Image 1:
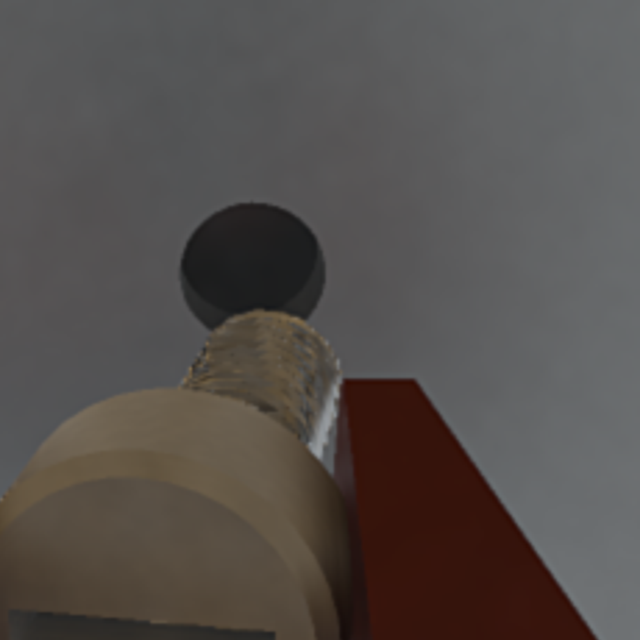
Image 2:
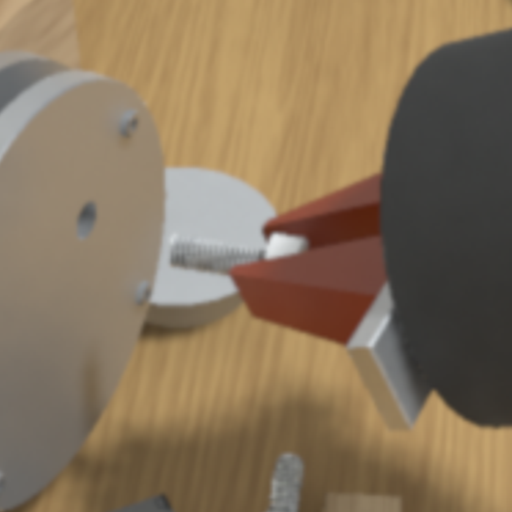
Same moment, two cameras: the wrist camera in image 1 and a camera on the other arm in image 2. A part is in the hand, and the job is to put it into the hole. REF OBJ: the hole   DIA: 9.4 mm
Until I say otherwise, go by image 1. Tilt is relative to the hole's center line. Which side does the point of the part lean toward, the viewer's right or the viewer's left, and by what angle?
The viewer's right, 12°
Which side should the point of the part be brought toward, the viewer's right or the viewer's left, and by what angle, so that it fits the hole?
The viewer's left, 12°
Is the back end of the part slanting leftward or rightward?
It slants leftward.
